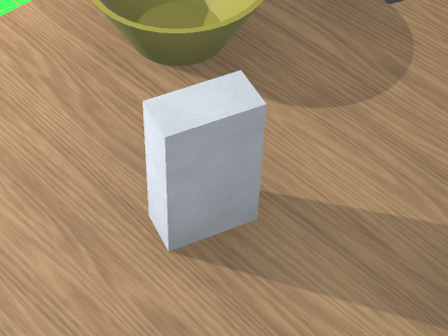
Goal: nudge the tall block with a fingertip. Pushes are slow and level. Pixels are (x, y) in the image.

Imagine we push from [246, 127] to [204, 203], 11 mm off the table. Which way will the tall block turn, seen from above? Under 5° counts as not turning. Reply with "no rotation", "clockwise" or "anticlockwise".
clockwise
